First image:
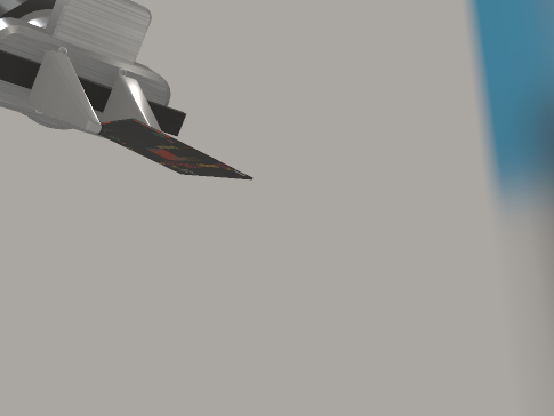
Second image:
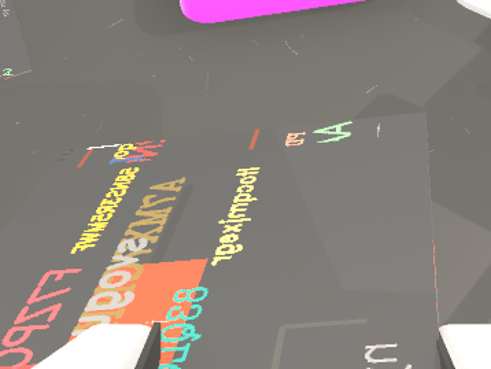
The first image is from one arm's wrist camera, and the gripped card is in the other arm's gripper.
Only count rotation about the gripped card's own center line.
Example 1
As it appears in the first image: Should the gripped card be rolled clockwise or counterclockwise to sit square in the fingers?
Counterclockwise
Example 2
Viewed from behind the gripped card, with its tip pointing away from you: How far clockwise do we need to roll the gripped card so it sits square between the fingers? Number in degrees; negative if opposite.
9
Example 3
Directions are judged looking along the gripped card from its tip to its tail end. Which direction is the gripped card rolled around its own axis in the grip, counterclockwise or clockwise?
Clockwise
